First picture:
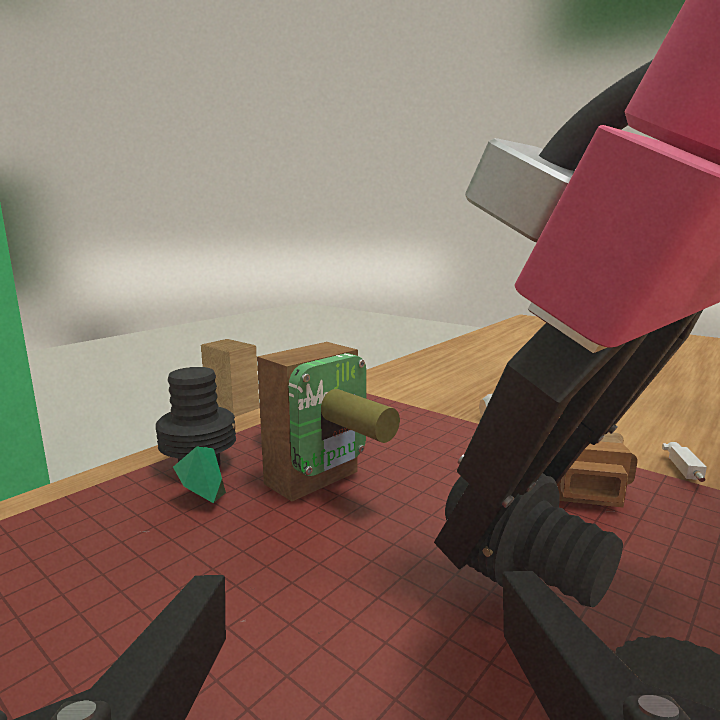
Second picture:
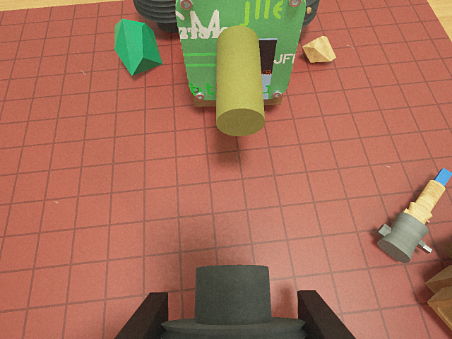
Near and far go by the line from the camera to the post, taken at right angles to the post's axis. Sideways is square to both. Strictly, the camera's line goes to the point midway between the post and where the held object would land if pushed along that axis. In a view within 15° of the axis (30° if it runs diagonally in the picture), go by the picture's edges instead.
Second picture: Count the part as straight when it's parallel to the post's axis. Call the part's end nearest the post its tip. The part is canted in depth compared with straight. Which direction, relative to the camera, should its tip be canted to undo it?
Away from the camera
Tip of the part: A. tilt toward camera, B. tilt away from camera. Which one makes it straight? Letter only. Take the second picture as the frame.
B
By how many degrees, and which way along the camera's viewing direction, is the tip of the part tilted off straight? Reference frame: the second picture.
4° toward the camera
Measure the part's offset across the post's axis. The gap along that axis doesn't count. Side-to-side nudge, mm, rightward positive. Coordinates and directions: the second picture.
4.8 mm
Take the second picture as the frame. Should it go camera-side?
Yes.
